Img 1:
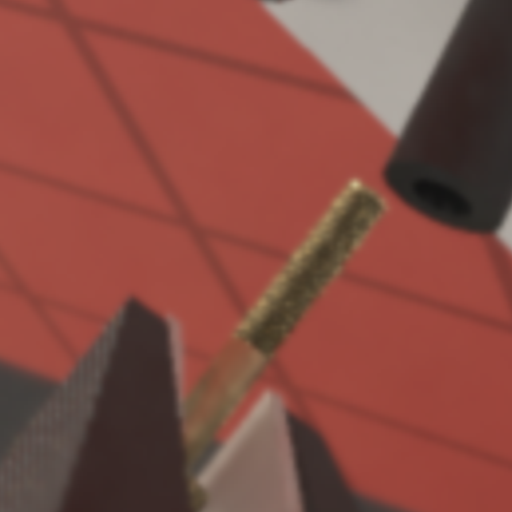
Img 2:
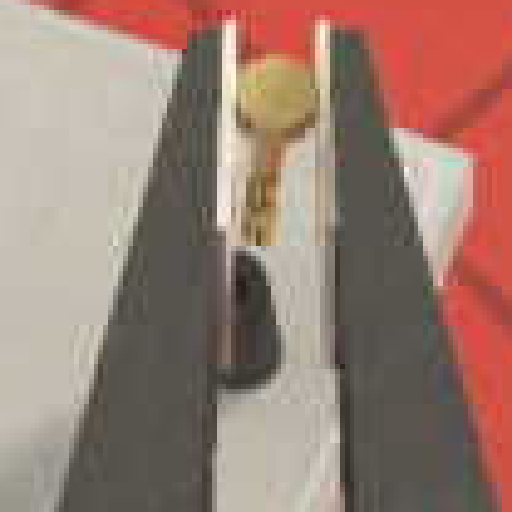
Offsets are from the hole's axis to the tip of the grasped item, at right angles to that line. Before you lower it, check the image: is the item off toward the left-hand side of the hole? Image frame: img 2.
No
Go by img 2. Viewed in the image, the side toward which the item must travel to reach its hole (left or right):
Left
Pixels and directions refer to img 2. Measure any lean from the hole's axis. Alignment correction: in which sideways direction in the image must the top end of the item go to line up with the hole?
Left
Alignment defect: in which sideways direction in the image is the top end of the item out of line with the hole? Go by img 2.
Right
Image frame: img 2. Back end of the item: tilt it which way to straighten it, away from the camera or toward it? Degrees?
Toward the camera, 3°
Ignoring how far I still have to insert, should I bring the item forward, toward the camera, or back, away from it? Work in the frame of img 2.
I should bring it forward.
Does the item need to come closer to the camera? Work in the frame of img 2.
Yes.
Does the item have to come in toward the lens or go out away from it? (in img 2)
in
